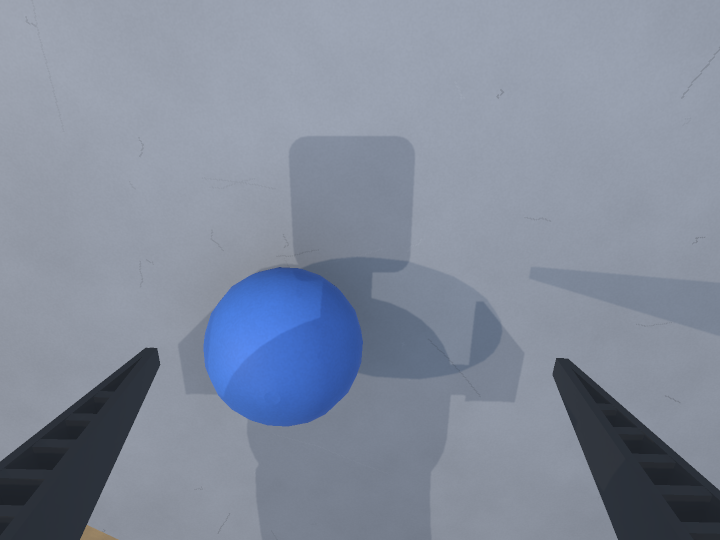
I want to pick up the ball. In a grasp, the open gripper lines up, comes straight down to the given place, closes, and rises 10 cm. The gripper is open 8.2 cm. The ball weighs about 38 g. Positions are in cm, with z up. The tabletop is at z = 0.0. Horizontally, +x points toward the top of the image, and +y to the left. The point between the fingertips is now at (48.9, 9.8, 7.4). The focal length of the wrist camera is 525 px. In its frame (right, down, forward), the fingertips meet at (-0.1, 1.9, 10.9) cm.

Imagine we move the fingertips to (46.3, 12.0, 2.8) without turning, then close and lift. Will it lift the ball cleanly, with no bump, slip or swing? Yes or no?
Yes
